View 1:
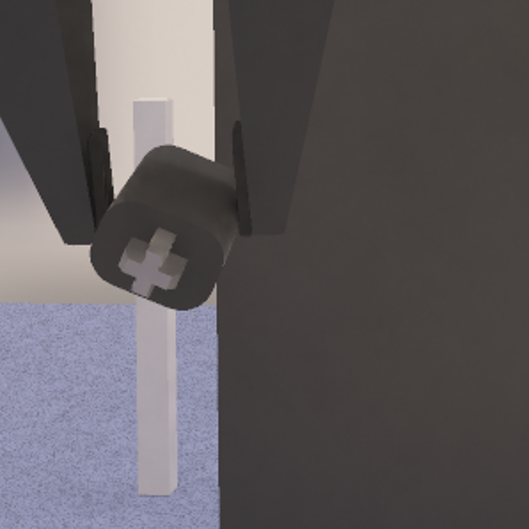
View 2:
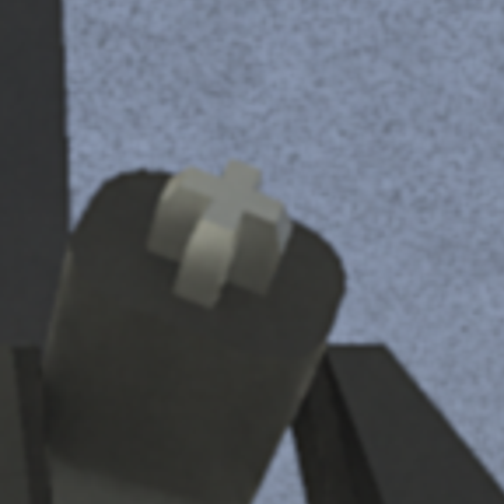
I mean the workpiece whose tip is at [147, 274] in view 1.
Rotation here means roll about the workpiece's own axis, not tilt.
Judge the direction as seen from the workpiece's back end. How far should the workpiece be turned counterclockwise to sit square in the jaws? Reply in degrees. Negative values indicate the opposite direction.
-26
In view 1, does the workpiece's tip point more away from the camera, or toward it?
toward
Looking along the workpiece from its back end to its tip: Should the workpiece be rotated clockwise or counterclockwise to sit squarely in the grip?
clockwise
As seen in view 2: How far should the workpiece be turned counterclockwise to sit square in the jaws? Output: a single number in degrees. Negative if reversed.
26
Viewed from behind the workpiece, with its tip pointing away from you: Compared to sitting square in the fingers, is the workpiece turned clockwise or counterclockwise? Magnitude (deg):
26° counterclockwise
